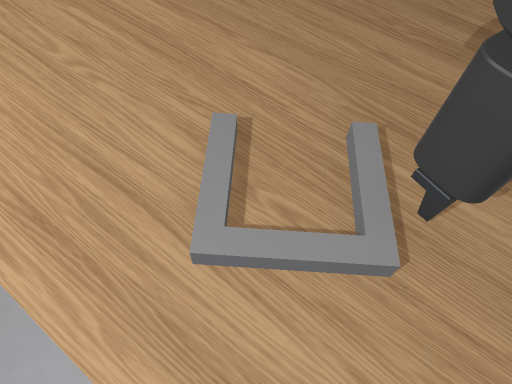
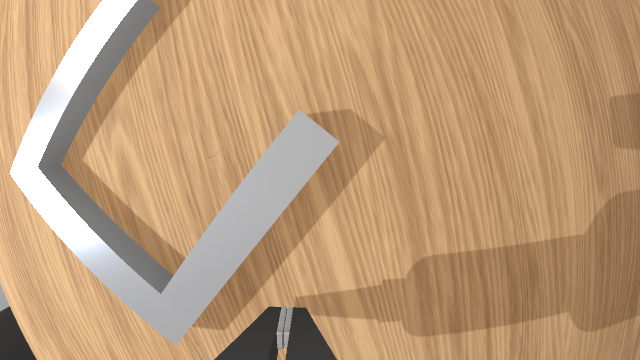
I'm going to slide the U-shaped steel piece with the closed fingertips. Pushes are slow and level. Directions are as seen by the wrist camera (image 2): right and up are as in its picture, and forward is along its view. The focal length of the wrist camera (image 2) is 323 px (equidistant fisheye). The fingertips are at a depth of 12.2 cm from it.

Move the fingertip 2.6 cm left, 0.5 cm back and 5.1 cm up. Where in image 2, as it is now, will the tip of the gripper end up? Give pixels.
[216, 186]

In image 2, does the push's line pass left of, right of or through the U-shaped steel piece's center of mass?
Right of it

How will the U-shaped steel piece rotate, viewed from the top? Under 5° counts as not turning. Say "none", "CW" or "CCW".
CCW
